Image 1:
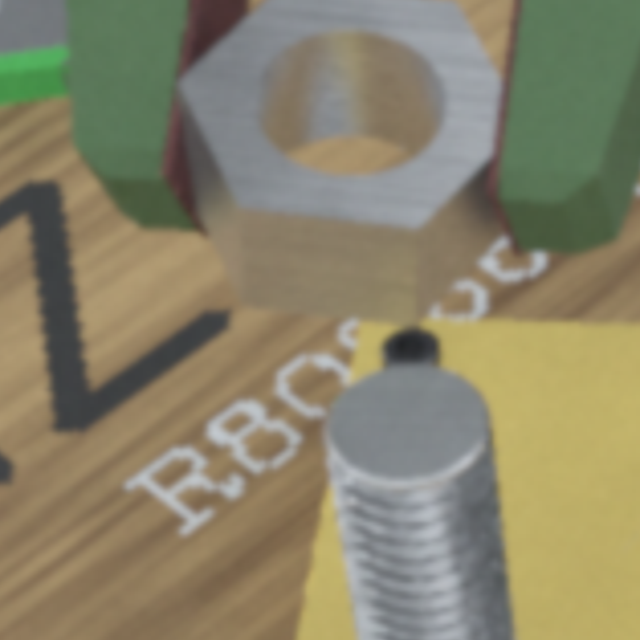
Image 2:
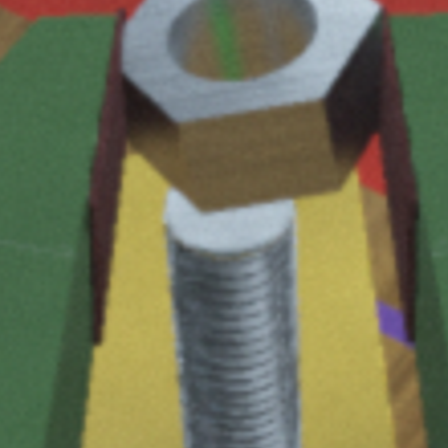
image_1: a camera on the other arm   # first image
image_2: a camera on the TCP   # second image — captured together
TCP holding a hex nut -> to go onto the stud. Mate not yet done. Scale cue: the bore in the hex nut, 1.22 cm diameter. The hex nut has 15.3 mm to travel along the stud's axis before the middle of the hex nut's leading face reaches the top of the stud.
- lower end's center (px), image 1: (349, 206)
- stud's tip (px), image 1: (407, 421)
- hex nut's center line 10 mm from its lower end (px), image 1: (350, 103)
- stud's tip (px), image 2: (228, 203)
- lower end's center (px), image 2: (263, 125)
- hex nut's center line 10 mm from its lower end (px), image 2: (242, 32)
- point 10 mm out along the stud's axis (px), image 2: (224, 127)
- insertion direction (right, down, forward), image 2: [0.02, 0.69, 0.72]
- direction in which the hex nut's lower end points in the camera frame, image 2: [0.16, 0.75, 0.65]
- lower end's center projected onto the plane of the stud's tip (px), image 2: (267, 244)
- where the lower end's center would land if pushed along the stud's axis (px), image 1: (373, 367)
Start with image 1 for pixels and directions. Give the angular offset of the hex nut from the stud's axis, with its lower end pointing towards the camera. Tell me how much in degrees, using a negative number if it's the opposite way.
-7.4
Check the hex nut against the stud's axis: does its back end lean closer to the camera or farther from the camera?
closer
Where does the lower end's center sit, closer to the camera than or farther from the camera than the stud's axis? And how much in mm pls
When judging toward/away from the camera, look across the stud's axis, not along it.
5.6 mm farther
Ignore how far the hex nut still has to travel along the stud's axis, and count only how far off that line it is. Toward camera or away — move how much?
5.6 mm toward the camera.
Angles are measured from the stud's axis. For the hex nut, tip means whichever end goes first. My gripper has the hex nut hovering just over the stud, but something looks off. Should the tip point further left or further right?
Further right.
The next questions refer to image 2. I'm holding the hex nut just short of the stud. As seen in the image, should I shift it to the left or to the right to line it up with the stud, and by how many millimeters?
To the left, 3.2 mm
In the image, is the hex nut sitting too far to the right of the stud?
Yes
